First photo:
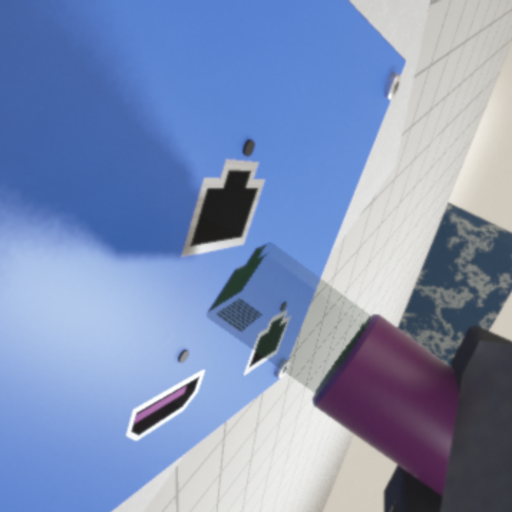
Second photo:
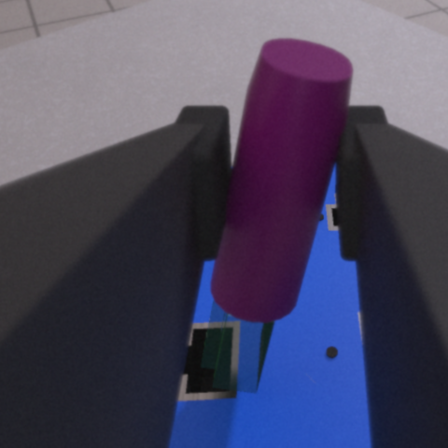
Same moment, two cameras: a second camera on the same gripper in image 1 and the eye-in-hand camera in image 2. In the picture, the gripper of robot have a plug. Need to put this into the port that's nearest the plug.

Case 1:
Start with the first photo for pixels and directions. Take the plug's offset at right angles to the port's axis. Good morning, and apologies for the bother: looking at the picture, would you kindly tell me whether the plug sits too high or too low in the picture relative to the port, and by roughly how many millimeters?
Too low, by 6.4 mm
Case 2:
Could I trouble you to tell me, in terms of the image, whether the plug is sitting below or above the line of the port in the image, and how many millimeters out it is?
Below, 6.4 mm
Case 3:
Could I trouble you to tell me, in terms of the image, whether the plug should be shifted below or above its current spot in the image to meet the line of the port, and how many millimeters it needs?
Above, 6.4 mm
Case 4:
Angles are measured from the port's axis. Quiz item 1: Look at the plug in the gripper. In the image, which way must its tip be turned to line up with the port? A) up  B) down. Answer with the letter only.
B
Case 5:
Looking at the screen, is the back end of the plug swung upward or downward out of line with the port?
downward
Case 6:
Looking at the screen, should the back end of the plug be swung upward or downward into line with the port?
upward
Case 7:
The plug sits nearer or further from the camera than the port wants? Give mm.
Nearer, 2.7 mm.
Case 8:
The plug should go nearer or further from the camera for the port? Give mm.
Further, 2.7 mm.
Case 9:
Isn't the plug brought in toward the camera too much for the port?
Yes
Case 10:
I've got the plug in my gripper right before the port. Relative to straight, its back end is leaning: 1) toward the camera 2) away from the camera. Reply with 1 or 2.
2
